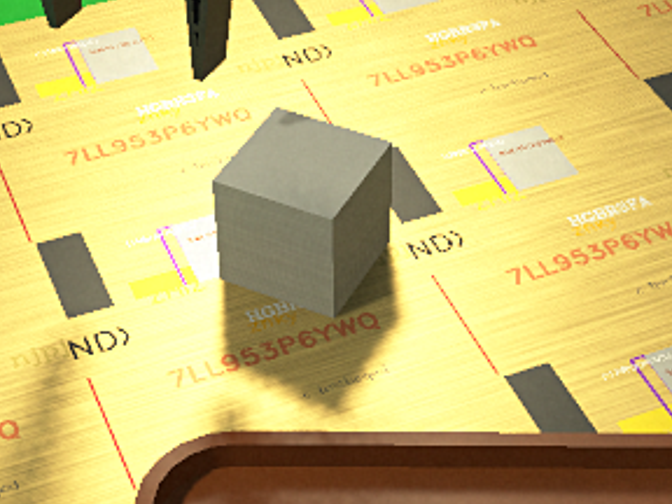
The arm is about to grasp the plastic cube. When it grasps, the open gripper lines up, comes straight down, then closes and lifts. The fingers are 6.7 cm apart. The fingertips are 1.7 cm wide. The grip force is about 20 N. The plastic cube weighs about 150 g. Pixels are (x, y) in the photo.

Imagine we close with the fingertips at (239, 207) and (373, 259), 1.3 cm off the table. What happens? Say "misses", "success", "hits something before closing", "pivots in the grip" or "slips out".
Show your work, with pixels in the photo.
Way in: clear.
The fingers overlap it by 4.2 cm from their tips.
Width at the pads: 5.5 cm
Once gripped, the pads press on it head-on.
Weight: about 150 g
Center of mass: (304, 211), 0.2 cm horizontally from the middle of where it's gripped
The pads can hold that.
Answer: success
